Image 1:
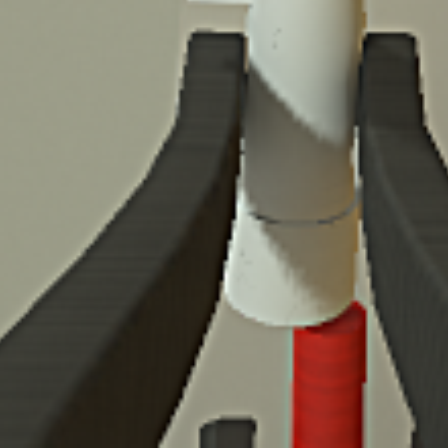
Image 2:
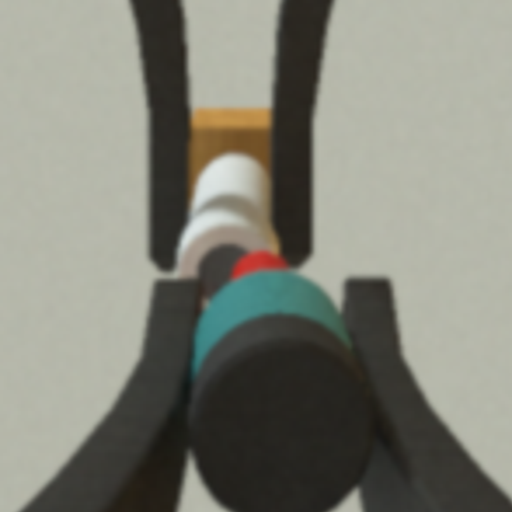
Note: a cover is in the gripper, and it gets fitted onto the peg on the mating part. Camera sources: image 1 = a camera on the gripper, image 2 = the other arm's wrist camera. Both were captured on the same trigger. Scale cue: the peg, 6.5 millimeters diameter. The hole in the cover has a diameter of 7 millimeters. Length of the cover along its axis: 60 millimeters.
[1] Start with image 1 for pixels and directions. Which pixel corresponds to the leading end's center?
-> [289, 291]

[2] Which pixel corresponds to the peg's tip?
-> [330, 315]

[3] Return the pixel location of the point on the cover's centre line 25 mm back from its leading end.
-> [306, 21]

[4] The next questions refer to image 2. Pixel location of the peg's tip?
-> [261, 281]

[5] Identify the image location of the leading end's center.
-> [227, 275]

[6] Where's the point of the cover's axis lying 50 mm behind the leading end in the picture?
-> [235, 180]

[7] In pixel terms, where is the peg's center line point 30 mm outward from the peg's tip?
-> [253, 225]

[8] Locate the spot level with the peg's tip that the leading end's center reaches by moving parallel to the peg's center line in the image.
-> [227, 280]

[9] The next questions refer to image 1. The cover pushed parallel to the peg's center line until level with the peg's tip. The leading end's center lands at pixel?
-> [288, 316]

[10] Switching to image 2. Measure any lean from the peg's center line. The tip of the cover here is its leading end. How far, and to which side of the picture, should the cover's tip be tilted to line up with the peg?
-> 2° to the right

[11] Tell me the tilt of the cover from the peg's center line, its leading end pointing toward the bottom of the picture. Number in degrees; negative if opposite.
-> 2

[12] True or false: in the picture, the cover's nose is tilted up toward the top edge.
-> False

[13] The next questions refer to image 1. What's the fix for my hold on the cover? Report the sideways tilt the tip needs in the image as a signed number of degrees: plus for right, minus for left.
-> 2°

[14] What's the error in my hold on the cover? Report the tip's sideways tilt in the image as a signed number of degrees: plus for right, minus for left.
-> -2°
